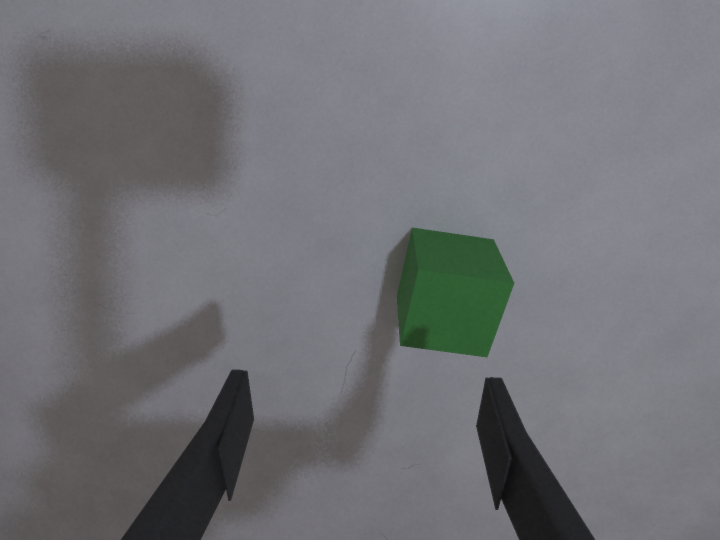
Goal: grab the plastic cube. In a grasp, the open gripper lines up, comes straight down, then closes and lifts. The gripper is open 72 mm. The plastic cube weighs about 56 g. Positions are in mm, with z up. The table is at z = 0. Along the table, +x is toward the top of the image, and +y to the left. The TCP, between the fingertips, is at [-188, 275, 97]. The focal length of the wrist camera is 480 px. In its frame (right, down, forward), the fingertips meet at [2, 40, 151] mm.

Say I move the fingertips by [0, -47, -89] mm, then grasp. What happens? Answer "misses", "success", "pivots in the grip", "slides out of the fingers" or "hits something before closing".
success
